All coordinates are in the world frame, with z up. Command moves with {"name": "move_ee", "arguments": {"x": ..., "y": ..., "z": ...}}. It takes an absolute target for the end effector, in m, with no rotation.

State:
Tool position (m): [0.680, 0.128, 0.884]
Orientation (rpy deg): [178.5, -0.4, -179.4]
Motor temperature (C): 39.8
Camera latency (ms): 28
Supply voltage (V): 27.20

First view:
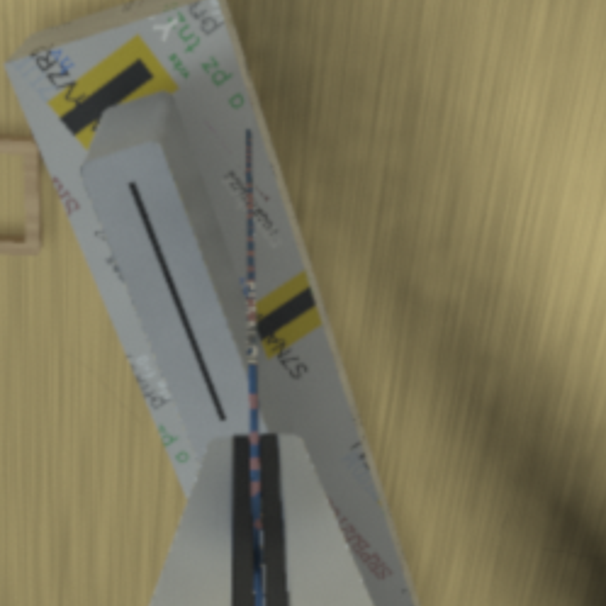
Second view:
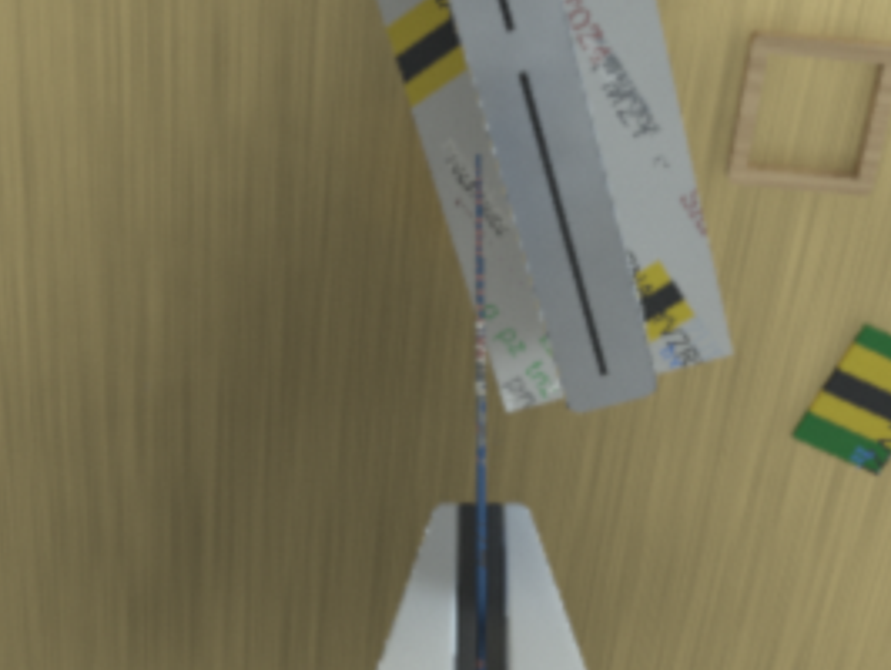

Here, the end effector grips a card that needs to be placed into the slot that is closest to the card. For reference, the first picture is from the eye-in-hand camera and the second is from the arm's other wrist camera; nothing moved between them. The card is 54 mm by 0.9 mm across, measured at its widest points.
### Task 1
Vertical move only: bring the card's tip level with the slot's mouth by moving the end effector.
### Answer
{"name": "move_ee", "arguments": {"x": 0.680, "y": 0.128, "z": 0.875}}
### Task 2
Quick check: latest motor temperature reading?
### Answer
39.8 C
